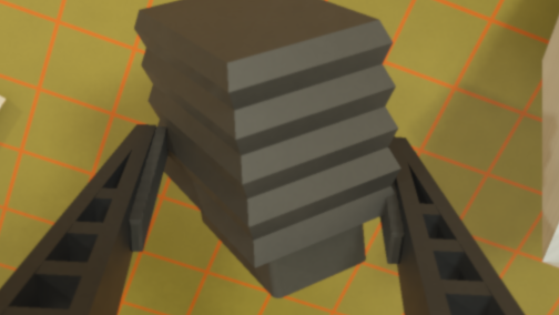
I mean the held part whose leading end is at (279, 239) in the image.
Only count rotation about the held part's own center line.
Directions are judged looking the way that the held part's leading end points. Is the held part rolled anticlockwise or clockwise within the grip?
Anticlockwise
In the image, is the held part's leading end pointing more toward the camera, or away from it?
Away
